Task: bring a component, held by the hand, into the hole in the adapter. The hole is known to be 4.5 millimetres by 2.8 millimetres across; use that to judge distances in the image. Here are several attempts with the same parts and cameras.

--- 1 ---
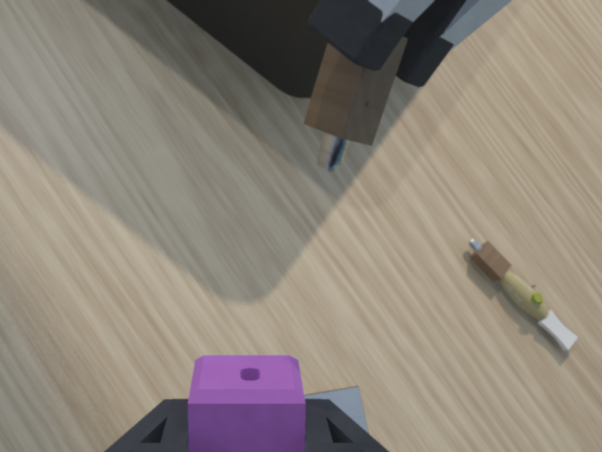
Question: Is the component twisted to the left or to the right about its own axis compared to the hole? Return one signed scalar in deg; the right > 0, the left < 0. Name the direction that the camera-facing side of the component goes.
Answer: 32

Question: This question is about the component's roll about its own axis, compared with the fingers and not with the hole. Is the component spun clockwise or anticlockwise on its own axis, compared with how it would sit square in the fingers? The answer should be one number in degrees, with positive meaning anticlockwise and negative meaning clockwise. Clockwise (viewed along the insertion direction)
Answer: -20

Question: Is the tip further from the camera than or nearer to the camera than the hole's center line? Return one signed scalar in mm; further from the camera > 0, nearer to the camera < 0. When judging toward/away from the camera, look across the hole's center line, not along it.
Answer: 0.6
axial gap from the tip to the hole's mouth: 30.2 mm

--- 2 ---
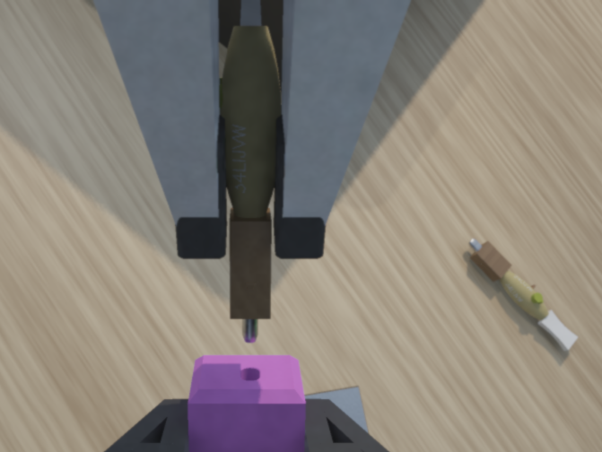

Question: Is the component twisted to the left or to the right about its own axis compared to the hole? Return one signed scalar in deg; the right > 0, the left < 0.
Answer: 0

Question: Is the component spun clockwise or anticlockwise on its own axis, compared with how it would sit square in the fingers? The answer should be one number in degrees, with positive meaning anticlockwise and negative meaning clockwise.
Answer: 0

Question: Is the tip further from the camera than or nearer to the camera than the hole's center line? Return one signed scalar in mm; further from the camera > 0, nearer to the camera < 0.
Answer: 0.0
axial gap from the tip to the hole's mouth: 5.5 mm

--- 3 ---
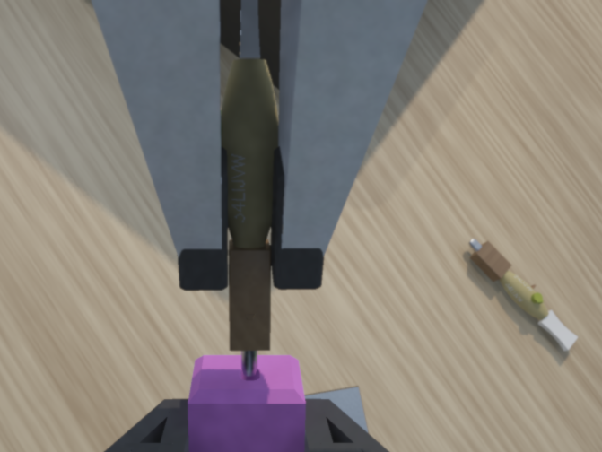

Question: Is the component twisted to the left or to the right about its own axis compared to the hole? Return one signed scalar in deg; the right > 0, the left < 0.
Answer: 1

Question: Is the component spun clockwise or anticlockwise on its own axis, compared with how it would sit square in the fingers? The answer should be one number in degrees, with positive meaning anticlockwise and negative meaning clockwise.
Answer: -1

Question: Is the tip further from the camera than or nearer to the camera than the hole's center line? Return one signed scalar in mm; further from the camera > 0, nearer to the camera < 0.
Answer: -2.9
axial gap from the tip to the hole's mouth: 1.5 mm

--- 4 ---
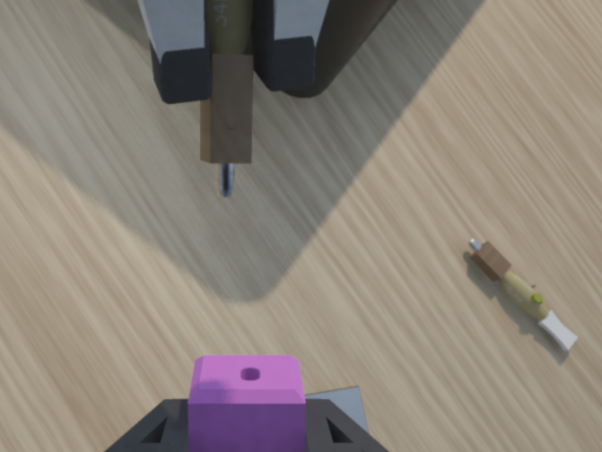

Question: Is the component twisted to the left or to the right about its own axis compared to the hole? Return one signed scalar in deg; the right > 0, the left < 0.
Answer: 13

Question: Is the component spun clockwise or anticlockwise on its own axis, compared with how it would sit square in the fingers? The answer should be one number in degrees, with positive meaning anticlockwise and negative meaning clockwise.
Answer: 1

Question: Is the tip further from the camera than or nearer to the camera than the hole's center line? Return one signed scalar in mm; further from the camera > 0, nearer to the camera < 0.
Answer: 2.1
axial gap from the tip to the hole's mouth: 26.1 mm

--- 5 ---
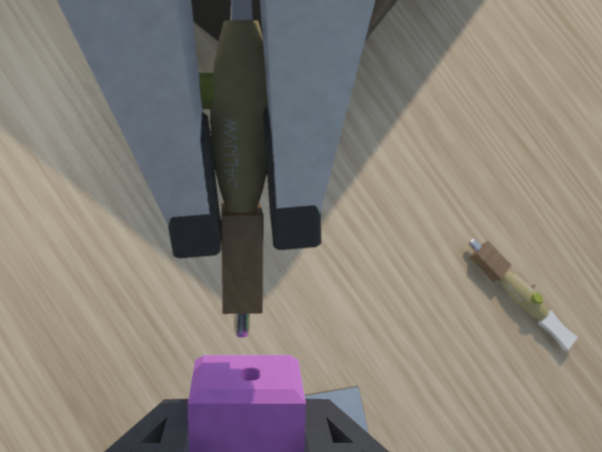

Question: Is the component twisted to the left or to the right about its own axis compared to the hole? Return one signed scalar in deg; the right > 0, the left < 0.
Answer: 2

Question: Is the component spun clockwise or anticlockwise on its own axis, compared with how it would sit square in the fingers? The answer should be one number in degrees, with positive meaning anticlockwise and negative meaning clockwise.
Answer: 2

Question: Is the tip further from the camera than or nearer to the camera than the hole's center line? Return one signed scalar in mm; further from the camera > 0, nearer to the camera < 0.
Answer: 0.4
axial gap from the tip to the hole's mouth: 6.2 mm

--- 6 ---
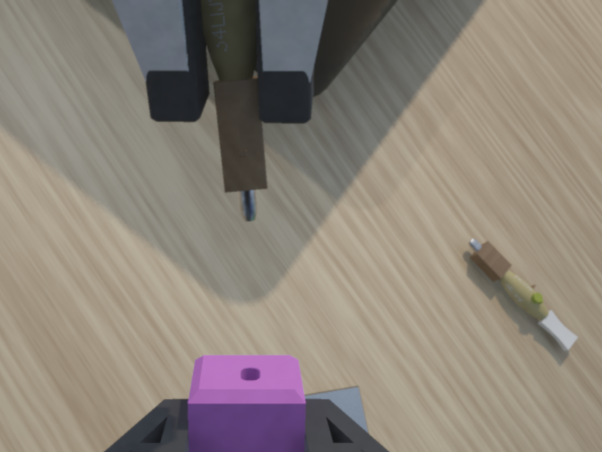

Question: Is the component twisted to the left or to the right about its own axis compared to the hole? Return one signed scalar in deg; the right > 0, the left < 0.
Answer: 0

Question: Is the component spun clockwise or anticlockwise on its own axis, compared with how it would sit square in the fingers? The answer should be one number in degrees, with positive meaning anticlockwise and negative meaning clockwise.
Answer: 7

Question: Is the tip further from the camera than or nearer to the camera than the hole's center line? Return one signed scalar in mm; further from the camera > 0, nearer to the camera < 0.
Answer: -0.2
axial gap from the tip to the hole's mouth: 23.4 mm

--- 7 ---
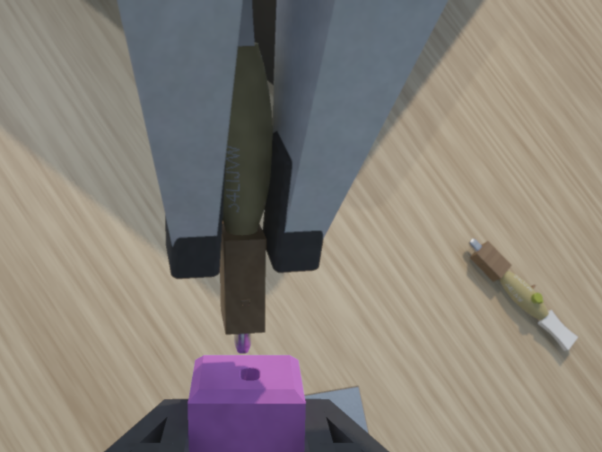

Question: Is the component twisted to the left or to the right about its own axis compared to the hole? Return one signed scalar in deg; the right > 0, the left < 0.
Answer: 7

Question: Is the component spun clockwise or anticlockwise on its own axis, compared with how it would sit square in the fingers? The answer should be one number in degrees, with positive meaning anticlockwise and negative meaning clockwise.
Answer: -5

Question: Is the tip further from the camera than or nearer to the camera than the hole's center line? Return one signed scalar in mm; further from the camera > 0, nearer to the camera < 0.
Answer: 0.7
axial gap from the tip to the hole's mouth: 3.6 mm
